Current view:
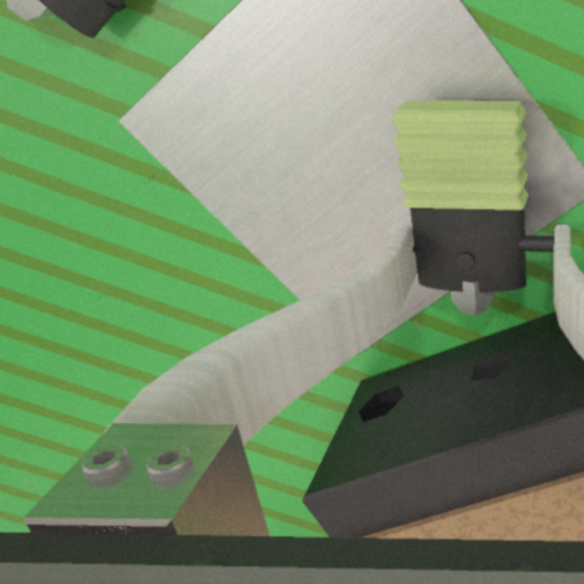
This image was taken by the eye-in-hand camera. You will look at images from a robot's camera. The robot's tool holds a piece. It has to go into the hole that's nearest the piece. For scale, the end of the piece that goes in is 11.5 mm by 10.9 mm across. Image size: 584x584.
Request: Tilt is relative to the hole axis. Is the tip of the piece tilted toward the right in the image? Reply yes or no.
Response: no
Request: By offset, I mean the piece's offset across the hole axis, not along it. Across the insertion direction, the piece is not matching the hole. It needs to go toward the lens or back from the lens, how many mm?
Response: Toward the lens, 4 mm.
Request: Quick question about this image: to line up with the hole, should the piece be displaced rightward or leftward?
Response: It should be displaced leftward.
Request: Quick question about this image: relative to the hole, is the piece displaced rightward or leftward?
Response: It's displaced rightward.
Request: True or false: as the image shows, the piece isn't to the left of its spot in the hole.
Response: True
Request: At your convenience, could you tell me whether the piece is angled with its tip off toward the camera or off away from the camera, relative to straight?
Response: Away
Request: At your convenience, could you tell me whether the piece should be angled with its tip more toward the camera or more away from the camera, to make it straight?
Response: Toward
